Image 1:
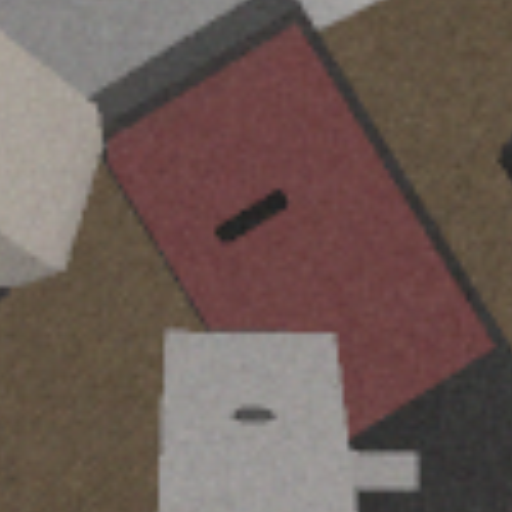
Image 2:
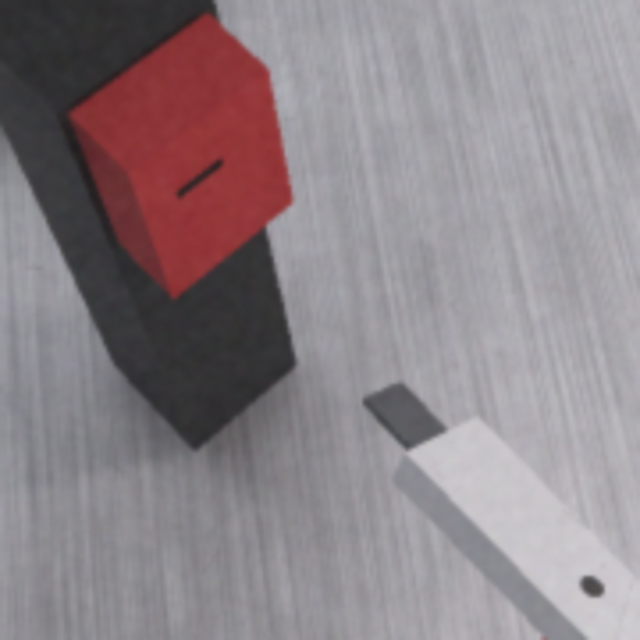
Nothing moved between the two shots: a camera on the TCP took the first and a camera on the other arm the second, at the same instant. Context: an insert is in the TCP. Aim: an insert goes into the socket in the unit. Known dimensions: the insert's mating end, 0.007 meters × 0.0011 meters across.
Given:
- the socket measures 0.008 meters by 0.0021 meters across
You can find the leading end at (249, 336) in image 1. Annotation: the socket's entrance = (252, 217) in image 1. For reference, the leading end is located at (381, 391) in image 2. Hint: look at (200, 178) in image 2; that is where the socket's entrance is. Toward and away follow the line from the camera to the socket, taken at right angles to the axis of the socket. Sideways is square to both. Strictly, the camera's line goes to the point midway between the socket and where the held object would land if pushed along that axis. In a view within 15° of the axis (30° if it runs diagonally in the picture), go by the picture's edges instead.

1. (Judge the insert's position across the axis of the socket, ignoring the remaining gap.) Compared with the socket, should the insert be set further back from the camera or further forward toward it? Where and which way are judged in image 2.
Further back

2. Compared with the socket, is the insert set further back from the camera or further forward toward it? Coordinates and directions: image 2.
Further forward

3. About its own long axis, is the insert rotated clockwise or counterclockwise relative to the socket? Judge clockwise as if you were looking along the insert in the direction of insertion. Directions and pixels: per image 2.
clockwise

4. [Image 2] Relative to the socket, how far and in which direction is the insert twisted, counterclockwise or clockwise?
It's twisted 31.7° clockwise.

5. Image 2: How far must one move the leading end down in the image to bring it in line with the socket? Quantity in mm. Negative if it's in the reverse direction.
-3.3

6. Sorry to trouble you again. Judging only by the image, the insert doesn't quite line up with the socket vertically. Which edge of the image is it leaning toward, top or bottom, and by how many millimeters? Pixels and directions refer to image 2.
Bottom, 3.3 mm

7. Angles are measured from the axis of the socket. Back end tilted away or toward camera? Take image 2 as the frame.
toward

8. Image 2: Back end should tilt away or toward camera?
away

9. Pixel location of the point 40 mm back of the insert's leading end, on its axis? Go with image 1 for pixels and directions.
(254, 465)

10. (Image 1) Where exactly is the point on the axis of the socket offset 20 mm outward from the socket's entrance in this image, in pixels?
(266, 261)

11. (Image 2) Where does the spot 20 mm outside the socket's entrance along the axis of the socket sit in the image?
(296, 273)

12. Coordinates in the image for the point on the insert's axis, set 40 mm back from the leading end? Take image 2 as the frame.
(604, 621)

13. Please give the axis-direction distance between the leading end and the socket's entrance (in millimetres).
40.1 mm

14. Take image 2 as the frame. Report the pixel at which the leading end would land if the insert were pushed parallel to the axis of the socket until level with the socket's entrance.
(180, 193)

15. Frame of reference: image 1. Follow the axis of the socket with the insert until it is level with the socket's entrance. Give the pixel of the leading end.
(223, 234)

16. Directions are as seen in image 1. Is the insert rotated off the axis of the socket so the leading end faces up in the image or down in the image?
down

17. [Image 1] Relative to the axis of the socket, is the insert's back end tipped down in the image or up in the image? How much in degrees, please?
up, 1.8 degrees
